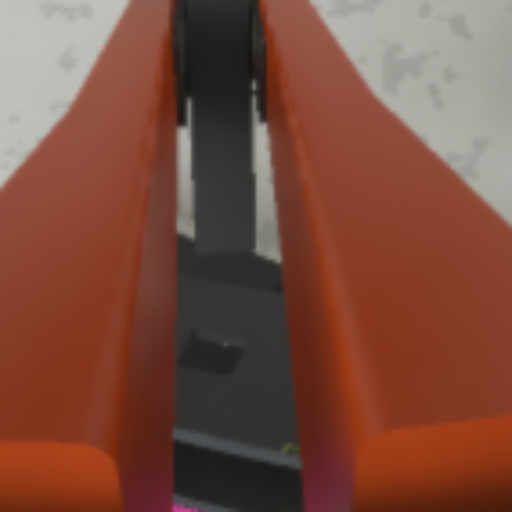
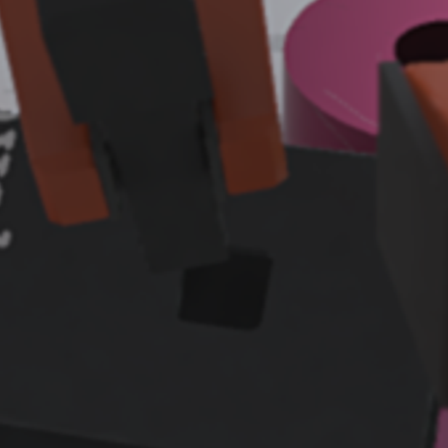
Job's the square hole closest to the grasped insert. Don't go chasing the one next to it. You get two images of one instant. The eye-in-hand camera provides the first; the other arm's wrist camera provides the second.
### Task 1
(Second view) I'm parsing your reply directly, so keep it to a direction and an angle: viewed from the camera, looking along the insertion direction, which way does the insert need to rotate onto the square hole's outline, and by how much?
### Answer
clockwise 21°

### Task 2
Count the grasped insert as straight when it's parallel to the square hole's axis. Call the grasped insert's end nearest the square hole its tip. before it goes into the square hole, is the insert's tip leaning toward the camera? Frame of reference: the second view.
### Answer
no

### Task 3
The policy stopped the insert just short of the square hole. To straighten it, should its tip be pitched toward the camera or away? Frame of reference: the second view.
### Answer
Its tip should be pitched toward the camera.

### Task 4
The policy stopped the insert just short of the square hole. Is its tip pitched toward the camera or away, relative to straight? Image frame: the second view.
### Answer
Its tip is pitched away from the camera.

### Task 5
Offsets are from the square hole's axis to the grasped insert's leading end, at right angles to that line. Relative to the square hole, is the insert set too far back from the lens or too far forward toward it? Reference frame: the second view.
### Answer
Too far forward toward the lens, 0.8 mm.

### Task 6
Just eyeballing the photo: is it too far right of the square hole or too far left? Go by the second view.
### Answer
It's too far left.

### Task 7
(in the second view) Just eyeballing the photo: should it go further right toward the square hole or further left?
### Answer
It should go further right.

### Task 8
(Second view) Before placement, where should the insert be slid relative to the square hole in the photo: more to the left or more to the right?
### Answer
It should be slid more to the right.
